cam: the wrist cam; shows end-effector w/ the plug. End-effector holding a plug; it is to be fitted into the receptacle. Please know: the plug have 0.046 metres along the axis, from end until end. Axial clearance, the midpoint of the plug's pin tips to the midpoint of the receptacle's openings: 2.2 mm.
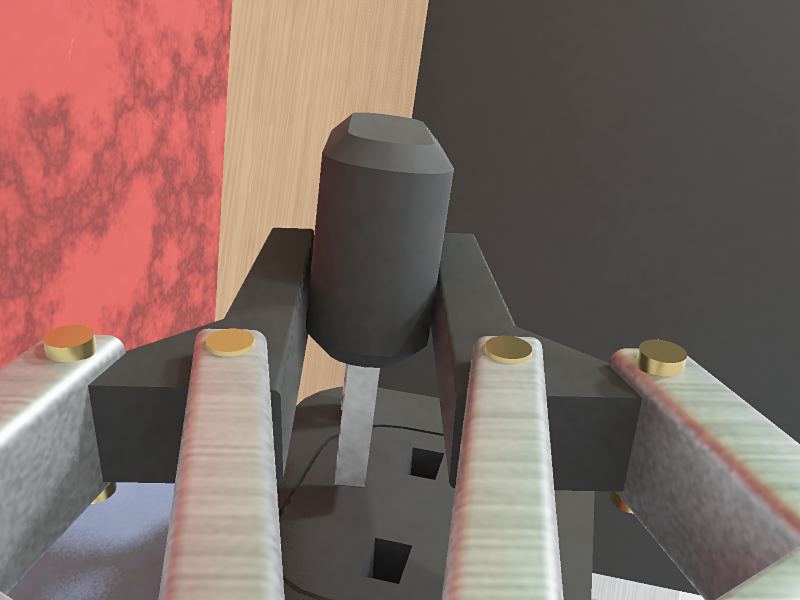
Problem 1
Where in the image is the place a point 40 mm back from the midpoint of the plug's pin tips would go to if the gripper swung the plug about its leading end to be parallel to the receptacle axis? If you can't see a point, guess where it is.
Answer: [364, 175]
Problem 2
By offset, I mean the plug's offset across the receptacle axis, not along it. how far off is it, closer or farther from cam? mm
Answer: farther, 13 mm
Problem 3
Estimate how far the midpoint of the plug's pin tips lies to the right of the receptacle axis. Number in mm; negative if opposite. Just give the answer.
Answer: -8
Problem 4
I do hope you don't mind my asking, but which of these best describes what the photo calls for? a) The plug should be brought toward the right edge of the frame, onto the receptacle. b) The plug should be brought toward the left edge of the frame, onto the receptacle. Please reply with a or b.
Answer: a
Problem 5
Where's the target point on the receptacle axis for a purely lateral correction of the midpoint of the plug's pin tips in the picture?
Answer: [407, 493]
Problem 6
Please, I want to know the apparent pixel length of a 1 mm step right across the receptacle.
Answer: 7.4
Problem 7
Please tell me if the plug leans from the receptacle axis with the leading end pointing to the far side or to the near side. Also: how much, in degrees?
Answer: Near side, 4.3°
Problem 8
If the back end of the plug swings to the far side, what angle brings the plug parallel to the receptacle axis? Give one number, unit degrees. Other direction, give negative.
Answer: -4.3
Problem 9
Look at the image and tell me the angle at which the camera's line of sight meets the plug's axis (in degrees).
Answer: 61.8°
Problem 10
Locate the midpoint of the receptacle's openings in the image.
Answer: [406, 507]
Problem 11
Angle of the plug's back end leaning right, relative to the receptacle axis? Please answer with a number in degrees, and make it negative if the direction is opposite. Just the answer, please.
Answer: +3.6
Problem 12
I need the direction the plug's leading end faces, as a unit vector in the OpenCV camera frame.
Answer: [-0.13, 0.94, 0.31]
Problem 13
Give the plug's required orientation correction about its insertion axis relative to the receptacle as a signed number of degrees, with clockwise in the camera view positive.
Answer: 15.0°
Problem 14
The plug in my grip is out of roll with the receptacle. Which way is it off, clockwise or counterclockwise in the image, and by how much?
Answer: Counterclockwise, by 15.0°.
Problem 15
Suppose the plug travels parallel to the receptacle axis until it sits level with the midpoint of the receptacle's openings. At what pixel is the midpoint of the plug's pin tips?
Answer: [351, 450]
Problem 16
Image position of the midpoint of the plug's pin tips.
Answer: [351, 437]
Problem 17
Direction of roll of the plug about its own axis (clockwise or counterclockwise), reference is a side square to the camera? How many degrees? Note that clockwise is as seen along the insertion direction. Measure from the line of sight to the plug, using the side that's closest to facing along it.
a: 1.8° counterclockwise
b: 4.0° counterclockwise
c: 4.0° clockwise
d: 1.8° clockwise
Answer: a
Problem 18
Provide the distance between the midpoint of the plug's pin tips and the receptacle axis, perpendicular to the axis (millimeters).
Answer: 15 mm
